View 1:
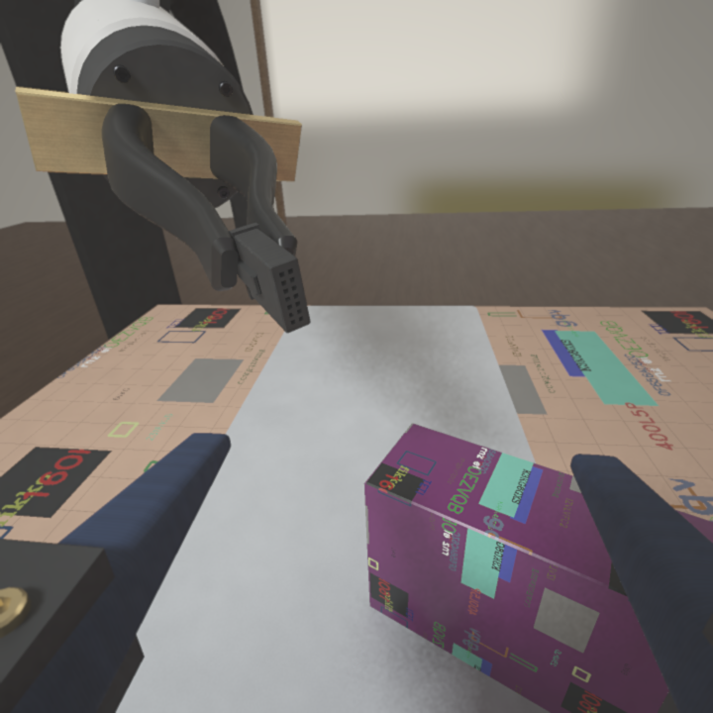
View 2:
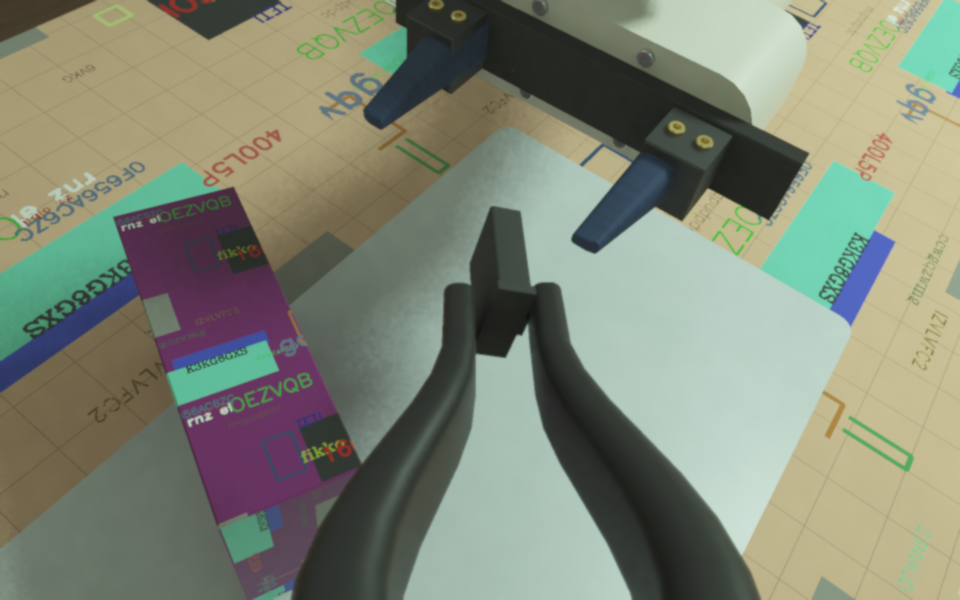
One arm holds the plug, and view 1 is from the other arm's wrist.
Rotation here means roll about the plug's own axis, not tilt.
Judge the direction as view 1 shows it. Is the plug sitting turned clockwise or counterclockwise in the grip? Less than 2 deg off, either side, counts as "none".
counterclockwise

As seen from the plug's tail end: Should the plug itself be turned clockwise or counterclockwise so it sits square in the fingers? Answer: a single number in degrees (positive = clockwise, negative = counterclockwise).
-15.5

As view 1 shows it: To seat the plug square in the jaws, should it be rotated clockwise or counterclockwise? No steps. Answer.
clockwise

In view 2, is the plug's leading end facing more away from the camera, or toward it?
away
